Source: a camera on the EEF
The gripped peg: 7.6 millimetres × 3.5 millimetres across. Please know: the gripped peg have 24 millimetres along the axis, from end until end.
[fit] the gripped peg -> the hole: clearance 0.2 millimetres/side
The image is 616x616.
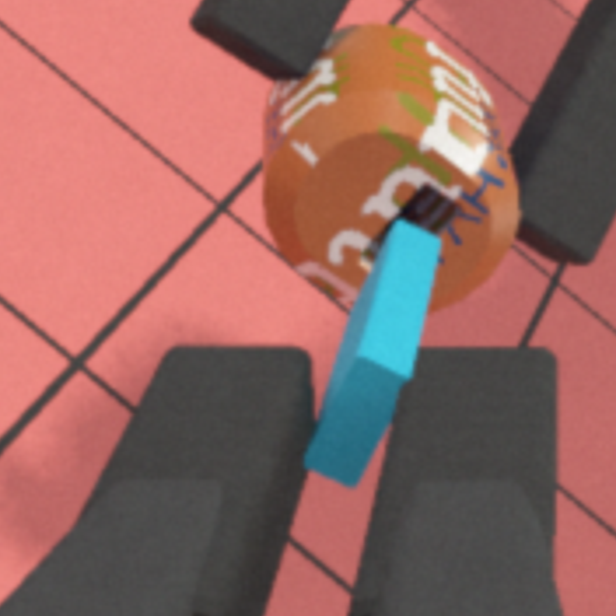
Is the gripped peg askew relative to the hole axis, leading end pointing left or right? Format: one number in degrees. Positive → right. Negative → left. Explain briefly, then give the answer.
Leading end at [395, 277]
20 mm back along its center line: [363, 395]
If it were straight, that would be at [415, 438]
The difference has a component of 45.7 px left
At about 17.1 px/mm, that's 45.7 / 17.1 = 2.7 mm
Its back end leans asin(2.7 / 20) = 8° that way, so its leading end points right
=> 8

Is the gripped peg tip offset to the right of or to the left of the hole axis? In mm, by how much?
1.5 mm left

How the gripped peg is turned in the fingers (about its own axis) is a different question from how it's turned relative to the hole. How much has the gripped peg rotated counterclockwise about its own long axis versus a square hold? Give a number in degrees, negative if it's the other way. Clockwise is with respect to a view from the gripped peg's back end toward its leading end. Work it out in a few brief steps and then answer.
Across its leading end, its midline runs from [372, 266] to [418, 288]
Square in the fingers, that would run from [370, 277] to [421, 277]
So it's rolled about 27° clockwise
=> -27

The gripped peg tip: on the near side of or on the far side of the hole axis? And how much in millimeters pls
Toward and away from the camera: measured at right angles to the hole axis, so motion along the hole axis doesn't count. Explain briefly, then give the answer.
Leading end at [395, 277], hole at [410, 234]
Gap along the axis ≈ 13.7 mm
Pushed straight in, it lands at [384, 189]
Its miss has a component of 48.9 px to the near side
Scale that way ≈ 12.09 px/mm
Offset = 48.9 / 12.09 = 4.0 mm
=> 4.0 mm to the near side

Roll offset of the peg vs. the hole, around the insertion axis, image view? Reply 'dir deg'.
ccw 14

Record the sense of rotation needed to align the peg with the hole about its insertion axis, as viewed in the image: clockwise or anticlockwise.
clockwise

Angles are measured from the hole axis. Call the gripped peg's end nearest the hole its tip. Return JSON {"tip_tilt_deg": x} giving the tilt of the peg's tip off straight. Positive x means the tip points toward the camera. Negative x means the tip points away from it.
{"tip_tilt_deg": -9}

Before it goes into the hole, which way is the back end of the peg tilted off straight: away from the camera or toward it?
The back end is tilted 9° toward the camera.

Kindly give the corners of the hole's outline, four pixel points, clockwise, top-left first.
[425, 182], [464, 210], [396, 286], [356, 258]

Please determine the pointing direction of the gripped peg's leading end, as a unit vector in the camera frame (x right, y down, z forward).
[0.04, -0.20, 0.98]

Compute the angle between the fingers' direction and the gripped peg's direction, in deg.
0

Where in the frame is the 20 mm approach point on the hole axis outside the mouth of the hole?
[430, 373]
